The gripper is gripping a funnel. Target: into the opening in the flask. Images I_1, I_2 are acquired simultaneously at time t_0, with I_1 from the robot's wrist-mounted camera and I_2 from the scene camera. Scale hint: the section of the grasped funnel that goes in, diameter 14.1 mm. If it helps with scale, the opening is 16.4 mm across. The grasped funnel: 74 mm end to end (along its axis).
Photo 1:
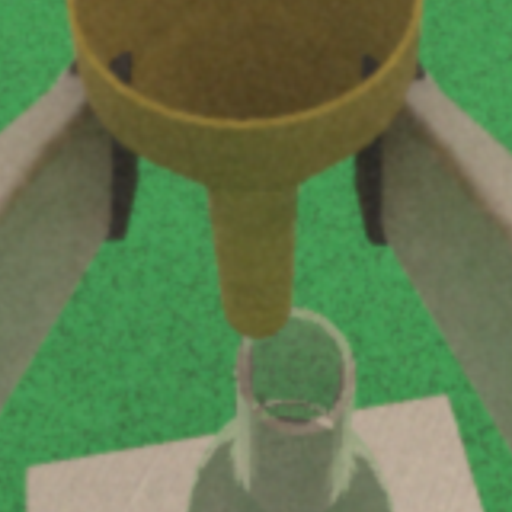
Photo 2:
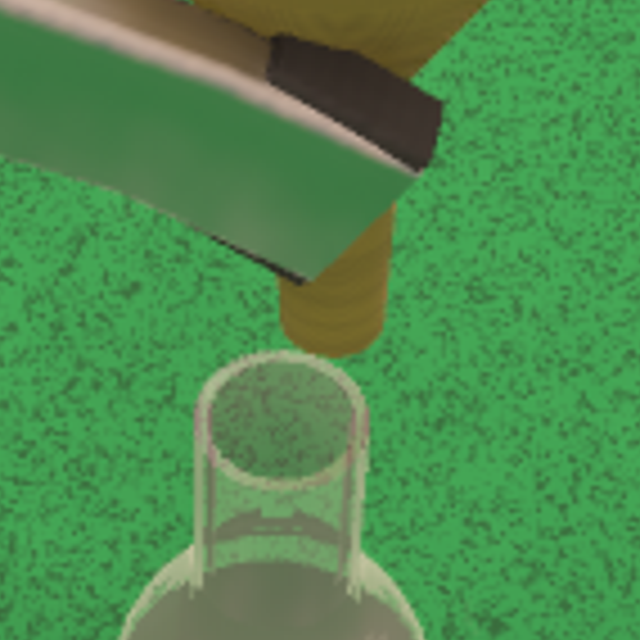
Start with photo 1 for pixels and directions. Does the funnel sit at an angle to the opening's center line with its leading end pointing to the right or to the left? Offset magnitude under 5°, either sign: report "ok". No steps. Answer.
ok

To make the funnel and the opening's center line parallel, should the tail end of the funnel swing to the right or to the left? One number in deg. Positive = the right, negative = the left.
1.3

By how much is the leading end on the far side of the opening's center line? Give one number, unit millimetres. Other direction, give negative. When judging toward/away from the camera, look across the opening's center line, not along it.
4

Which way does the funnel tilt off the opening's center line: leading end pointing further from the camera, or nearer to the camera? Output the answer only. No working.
Further

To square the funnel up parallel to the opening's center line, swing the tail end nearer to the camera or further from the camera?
Further
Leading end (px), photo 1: x=257, y=302
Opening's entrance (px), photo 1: x=295, y=368
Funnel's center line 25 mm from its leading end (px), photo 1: x=253, y=208
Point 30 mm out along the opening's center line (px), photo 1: x=299, y=255
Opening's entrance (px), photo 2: x=281, y=419
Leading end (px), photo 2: x=332, y=317
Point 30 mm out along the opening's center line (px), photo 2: x=288, y=236
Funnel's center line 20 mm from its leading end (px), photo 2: x=335, y=186
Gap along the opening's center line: 11 mm
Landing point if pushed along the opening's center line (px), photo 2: x=328, y=382
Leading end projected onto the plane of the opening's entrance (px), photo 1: x=257, y=341

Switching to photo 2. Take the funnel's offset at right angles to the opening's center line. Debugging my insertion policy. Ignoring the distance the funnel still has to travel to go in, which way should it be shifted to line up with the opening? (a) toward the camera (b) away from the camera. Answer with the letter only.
a

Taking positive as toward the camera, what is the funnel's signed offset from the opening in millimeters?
-6 mm
